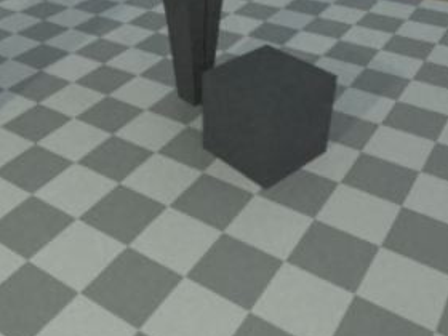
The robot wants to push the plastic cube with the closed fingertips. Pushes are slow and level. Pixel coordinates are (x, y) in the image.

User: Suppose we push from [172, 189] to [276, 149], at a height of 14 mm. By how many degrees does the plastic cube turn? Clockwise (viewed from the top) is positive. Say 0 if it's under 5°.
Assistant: -16

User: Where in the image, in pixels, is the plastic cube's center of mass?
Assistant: [266, 113]

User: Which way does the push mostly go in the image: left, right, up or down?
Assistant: right
